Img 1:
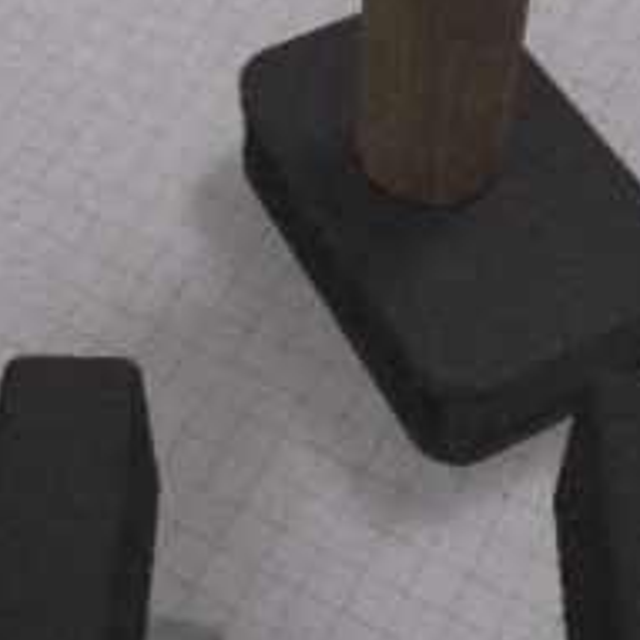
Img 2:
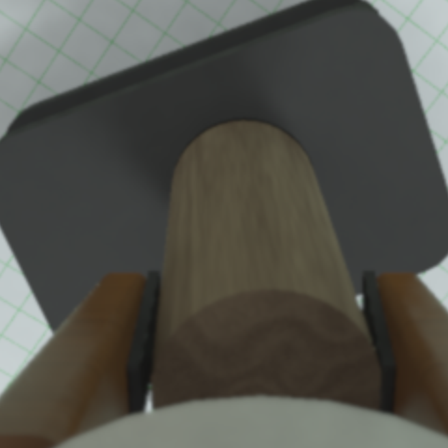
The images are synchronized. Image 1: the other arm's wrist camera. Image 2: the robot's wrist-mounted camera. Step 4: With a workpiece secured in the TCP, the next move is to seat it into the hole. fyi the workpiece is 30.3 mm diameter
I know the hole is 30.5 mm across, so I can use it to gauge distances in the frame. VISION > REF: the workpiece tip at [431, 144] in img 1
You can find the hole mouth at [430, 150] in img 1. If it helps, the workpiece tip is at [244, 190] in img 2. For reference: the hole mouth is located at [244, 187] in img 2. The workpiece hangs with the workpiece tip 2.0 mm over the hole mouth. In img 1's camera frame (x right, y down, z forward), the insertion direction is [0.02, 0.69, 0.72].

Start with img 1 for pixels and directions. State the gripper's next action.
It's lined up and straight, so push it straight in.
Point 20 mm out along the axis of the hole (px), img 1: [436, 86]
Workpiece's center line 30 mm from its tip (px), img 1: [440, 46]
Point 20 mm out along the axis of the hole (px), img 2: [247, 220]
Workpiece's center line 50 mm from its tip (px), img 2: [254, 288]
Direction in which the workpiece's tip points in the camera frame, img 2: [-0.05, -0.35, 0.94]
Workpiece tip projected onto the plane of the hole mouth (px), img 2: [243, 187]
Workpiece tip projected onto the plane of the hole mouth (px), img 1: [430, 150]
